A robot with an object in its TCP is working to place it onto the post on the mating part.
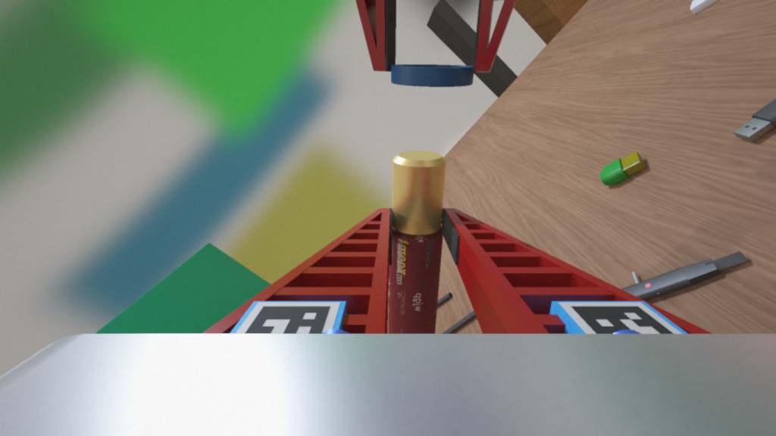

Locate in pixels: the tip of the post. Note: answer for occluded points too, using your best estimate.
[419, 155]
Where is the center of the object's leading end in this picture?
[431, 83]
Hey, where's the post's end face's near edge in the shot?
[418, 160]
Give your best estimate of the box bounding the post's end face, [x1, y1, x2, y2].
[397, 150, 441, 160]
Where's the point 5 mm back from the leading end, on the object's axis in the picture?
[432, 68]
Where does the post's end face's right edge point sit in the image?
[441, 156]
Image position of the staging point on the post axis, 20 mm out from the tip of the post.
[421, 103]
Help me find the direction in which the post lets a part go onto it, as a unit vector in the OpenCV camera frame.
[-0.01, 0.91, 0.41]
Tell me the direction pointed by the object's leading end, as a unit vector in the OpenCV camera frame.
[-0.01, 0.89, 0.45]
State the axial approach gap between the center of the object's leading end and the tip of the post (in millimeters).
27 mm
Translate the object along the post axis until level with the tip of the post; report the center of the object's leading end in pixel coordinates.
[427, 155]
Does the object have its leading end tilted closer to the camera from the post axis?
no
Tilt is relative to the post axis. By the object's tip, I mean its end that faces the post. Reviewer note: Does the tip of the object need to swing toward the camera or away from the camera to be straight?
The tip needs to swing 2.9° toward the camera.
